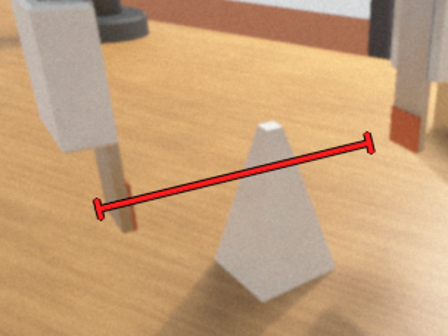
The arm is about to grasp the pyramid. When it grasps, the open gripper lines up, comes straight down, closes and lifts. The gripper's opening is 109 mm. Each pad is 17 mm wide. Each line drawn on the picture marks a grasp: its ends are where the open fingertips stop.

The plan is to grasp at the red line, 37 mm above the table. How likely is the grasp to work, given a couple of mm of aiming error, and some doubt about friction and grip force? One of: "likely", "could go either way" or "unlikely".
likely
